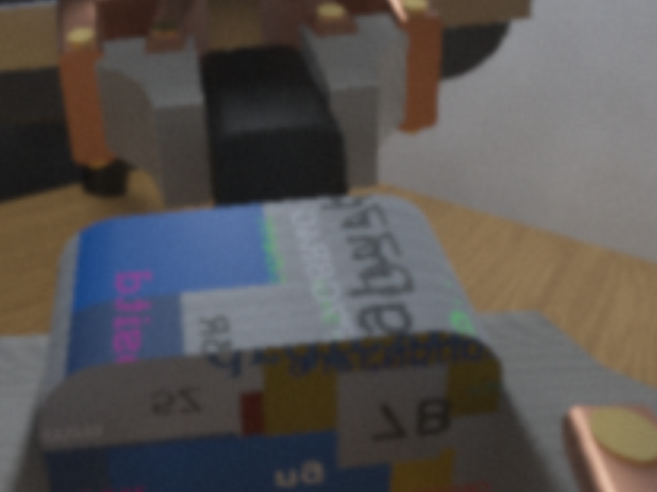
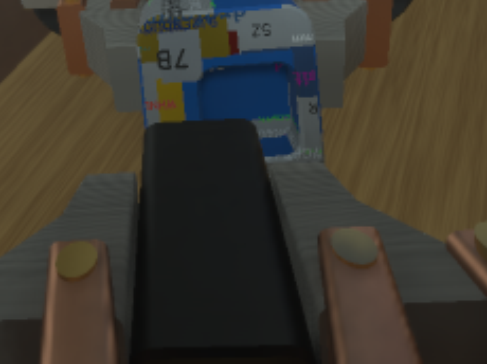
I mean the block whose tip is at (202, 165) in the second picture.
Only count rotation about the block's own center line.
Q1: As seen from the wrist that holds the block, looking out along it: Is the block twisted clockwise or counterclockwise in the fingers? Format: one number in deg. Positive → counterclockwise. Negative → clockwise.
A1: 0
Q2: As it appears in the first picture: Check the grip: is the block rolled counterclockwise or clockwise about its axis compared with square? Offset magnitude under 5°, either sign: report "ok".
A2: ok
